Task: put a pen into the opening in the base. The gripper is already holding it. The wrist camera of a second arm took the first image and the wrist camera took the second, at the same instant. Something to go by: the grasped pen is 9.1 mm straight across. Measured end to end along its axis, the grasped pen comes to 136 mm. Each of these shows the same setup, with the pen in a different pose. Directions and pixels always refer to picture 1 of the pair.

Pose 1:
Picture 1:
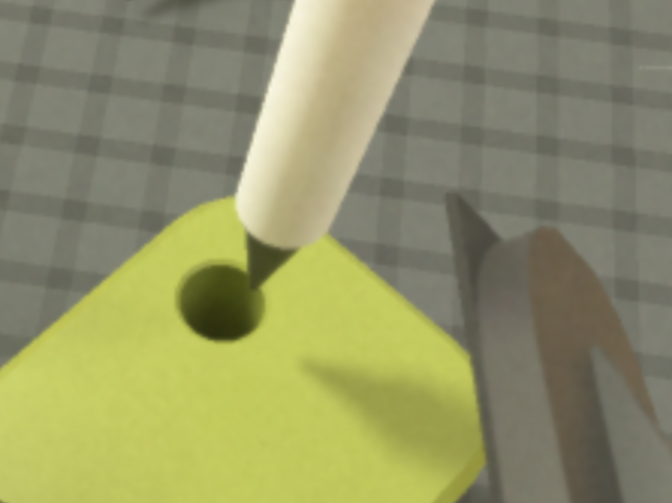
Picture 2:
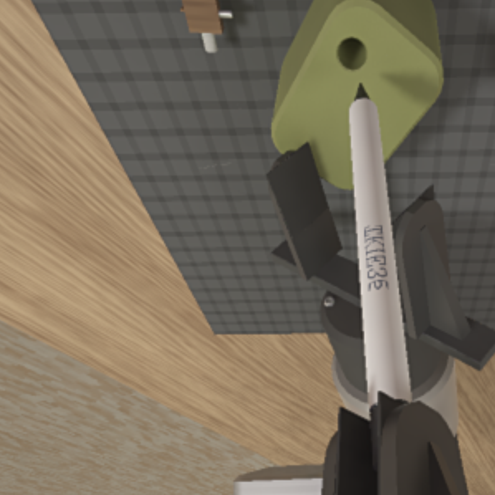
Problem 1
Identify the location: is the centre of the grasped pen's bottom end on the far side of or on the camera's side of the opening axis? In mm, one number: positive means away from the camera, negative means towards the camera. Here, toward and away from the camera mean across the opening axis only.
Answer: -3.3
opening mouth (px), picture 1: (222,300)
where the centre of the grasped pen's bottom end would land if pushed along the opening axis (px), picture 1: (243,331)
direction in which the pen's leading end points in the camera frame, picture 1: [-0.09, 0.42, 0.90]

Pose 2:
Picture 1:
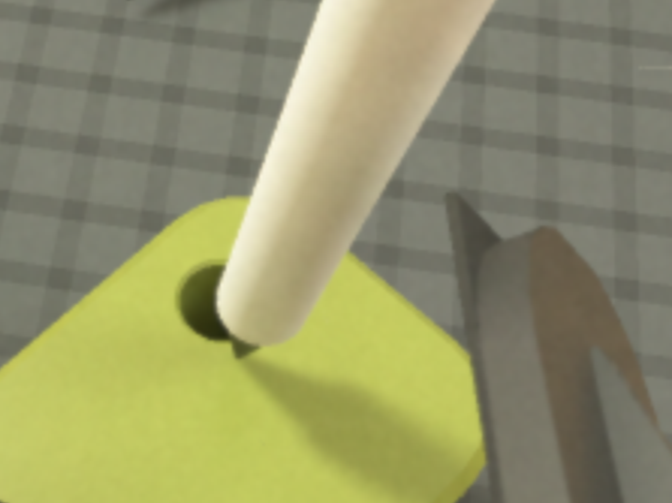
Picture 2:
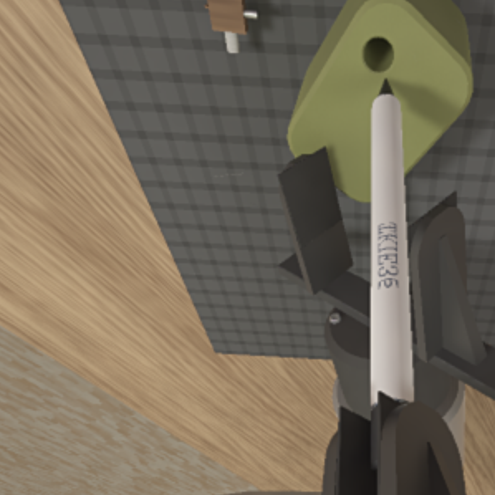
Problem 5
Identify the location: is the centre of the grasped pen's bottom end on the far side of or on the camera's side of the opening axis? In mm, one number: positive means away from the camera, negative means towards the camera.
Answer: -6.5
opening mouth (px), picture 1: (222,300)
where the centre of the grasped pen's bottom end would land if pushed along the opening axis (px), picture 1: (237,356)
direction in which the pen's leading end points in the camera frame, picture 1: [-0.07, 0.34, 0.94]

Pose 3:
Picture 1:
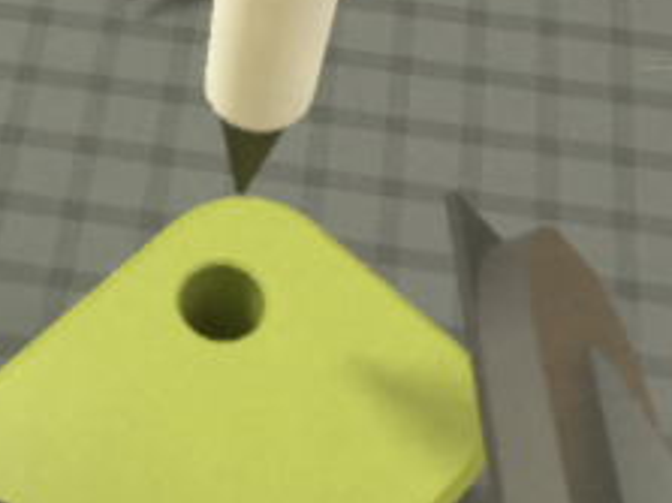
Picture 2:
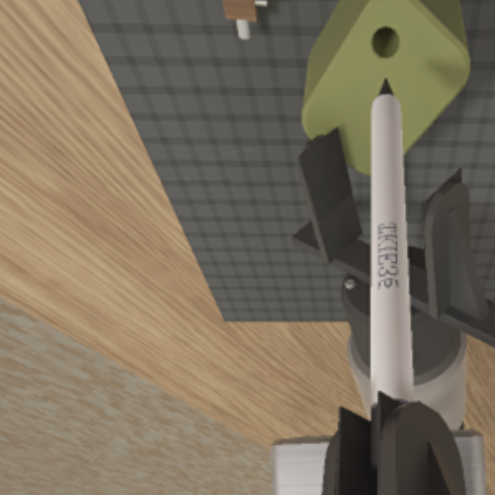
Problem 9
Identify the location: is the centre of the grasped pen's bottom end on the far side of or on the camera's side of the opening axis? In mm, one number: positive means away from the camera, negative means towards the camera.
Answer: 0.3
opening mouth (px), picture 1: (222,300)
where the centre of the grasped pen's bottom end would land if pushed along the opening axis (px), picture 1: (220,298)
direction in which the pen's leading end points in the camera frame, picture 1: [-0.02, 0.43, 0.90]
